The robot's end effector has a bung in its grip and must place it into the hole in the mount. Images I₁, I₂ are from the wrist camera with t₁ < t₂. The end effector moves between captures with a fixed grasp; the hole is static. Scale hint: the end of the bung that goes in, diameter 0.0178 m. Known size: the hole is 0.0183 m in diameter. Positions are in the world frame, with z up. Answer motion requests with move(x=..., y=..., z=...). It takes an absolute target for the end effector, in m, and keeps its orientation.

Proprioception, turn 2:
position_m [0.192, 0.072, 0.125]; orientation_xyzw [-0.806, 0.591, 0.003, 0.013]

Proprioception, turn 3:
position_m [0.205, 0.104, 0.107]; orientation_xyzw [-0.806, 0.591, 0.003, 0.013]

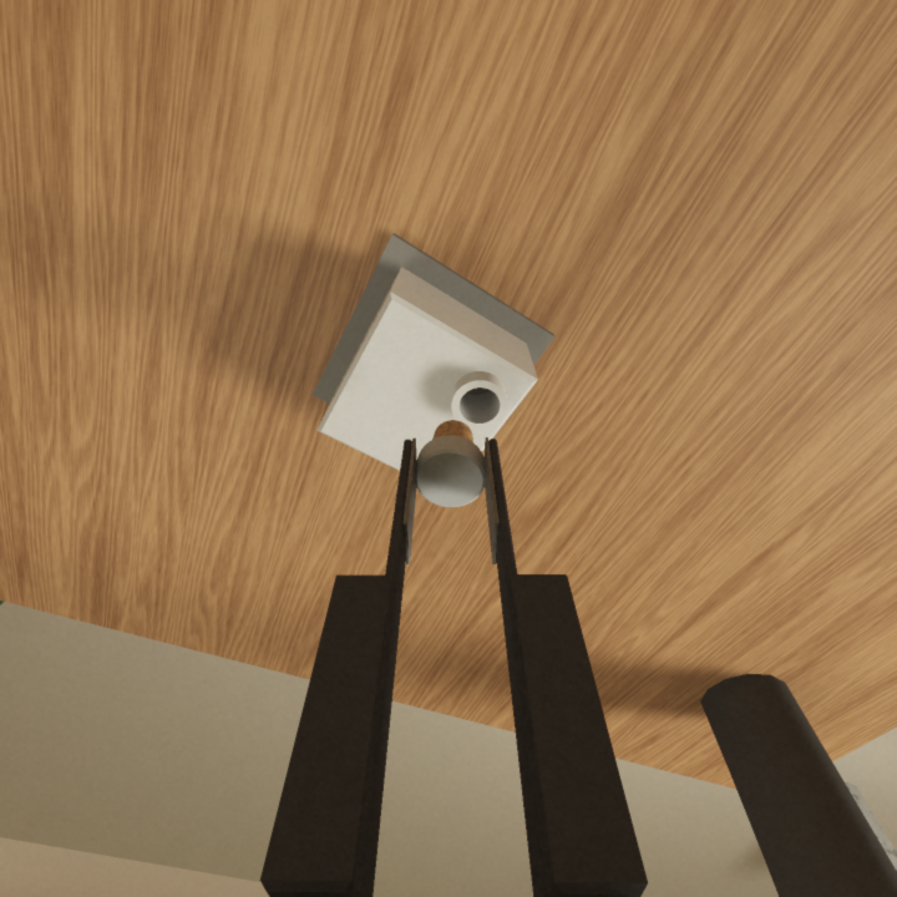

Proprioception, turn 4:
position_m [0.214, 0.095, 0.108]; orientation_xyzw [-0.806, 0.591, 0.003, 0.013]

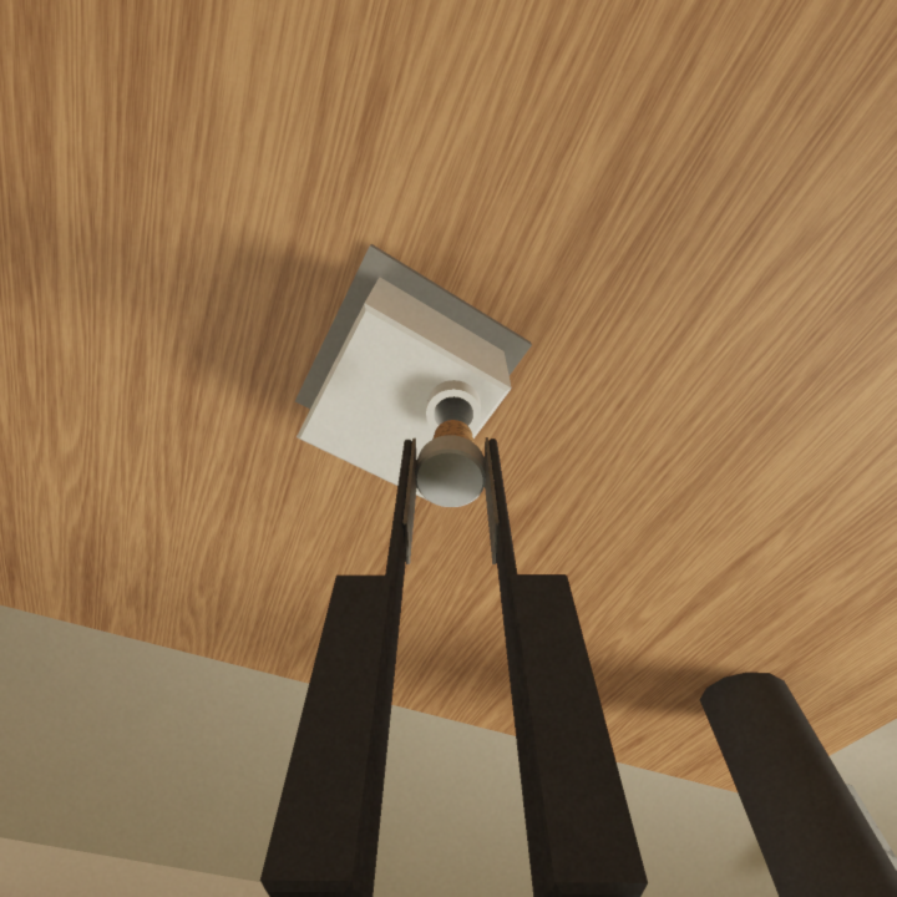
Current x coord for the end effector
0.214 m
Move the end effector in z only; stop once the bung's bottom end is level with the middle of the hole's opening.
move(x=0.214, y=0.095, z=0.079)
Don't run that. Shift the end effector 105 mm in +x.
move(x=0.319, y=0.095, z=0.108)
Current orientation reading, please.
[-0.806, 0.591, 0.003, 0.013]
